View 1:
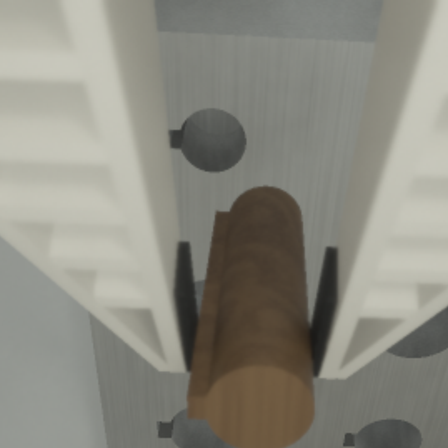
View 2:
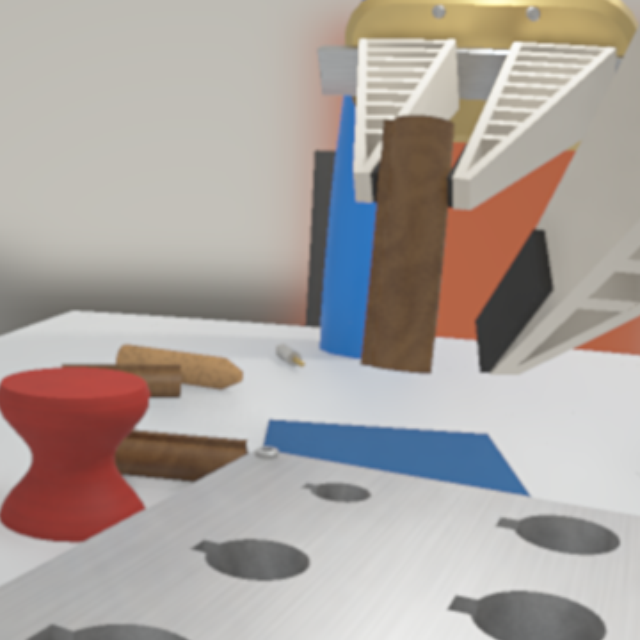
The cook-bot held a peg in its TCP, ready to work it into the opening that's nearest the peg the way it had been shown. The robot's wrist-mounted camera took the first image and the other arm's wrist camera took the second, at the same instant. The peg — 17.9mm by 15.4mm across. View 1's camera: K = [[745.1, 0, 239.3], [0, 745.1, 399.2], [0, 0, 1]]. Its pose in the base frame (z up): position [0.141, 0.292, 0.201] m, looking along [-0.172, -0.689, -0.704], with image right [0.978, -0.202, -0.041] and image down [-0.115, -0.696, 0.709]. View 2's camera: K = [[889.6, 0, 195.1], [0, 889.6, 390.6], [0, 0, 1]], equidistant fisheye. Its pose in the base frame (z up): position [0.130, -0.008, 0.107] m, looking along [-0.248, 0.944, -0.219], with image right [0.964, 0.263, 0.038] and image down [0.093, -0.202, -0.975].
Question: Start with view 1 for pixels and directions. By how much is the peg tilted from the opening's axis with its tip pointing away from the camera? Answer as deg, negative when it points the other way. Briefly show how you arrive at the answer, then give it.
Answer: If it were straight, the peg would be seen about 32° from end-on
It's seen about 24° from end-on
Its rear end leans 32 - 24 = 8° nearer to the camera, so its tip points further from the camera
Final answer: 8
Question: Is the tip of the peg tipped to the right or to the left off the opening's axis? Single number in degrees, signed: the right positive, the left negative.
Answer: 1
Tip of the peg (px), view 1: (265, 222)
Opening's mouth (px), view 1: (212, 141)
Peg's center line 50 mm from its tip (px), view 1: (261, 359)
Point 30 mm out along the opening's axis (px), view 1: (203, 207)
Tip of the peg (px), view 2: (400, 370)
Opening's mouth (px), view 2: (340, 492)
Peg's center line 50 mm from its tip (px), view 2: (420, 170)
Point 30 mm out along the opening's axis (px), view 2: (350, 380)
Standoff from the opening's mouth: 34.4 mm
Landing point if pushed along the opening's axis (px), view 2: (388, 501)
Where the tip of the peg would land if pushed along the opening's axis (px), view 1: (267, 144)
